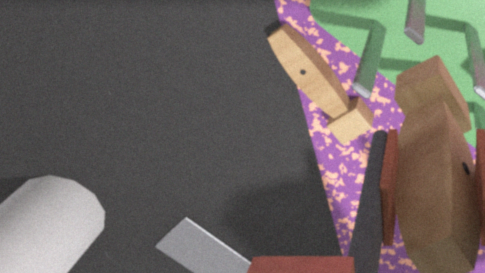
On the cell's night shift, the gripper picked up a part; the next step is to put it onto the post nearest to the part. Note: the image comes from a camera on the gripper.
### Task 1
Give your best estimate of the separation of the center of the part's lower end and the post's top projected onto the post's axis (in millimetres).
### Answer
27.9 mm

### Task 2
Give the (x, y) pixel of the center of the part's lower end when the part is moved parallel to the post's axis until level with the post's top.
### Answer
(432, 52)

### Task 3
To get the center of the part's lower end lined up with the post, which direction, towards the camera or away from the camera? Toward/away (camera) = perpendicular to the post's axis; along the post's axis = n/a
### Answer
Towards

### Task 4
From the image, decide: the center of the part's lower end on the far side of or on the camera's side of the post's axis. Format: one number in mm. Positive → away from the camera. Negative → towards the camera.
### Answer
5.4

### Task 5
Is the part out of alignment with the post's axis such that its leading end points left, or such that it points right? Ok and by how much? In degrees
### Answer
Left, 1°

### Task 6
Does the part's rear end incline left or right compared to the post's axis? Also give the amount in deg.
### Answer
Right, 1°

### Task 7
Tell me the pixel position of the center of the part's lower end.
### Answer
(432, 90)

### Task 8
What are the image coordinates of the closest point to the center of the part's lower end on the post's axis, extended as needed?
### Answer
(410, 72)

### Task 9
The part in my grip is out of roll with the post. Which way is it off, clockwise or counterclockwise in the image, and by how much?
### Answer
Clockwise, by 19°.

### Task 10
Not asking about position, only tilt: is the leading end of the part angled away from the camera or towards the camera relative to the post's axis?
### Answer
Away

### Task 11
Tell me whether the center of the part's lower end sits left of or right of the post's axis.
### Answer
Right

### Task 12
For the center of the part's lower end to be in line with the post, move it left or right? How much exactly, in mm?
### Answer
Left, 6.4 mm

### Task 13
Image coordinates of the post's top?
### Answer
(414, 36)

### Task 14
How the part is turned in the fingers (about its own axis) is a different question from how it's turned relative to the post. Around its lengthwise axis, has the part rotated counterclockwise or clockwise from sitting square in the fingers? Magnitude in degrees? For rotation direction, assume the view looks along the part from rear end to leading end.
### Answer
Counterclockwise, 28°

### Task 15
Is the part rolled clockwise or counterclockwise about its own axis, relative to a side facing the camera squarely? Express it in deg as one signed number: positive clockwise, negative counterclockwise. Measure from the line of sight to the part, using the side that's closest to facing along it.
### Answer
-26
